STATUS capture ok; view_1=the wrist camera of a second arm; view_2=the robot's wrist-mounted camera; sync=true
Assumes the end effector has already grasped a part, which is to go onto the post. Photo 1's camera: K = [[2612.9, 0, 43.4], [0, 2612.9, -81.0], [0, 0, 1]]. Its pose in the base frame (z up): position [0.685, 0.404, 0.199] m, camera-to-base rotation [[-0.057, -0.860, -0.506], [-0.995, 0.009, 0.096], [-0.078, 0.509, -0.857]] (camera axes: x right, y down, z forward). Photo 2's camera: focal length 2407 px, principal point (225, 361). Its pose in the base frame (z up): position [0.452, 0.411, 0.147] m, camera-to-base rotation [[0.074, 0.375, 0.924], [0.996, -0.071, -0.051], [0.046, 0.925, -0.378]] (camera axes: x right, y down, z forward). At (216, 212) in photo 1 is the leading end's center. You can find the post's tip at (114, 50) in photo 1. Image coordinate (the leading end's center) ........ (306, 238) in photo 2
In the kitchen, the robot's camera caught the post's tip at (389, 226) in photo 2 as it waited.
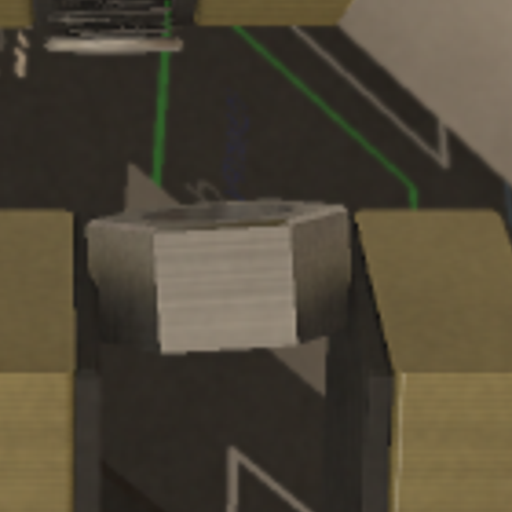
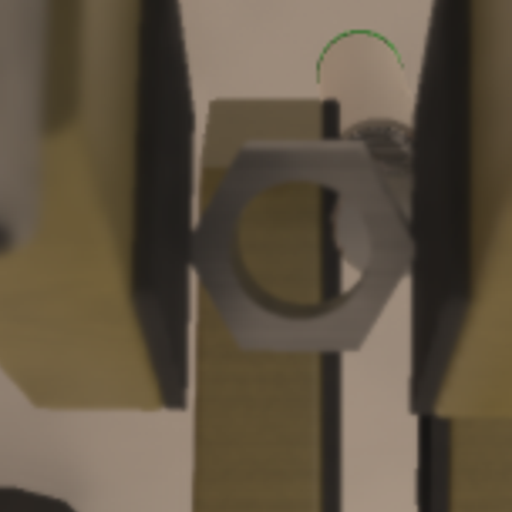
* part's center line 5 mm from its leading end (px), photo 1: (221, 301)
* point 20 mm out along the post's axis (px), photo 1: (115, 408)
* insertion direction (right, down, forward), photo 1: [0.00, -1.00, 0.08]
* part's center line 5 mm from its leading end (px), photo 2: (301, 247)
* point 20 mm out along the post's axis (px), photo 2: (400, 281)
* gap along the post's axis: 9.1 mm
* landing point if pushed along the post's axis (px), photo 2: (306, 215)
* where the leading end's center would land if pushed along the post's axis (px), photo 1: (215, 50)
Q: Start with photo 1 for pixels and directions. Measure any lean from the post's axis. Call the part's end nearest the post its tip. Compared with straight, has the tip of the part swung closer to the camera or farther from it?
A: closer
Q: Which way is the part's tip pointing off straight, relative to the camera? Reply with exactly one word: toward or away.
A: toward
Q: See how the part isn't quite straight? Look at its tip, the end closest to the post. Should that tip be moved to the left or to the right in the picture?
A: Right
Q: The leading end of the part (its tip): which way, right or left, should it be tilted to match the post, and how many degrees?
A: Right, 3°
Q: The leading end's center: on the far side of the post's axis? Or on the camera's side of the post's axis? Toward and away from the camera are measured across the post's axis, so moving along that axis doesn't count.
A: far side
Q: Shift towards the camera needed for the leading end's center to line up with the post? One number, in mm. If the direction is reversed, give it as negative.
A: +0.9
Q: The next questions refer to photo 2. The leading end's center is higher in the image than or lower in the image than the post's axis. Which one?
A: higher
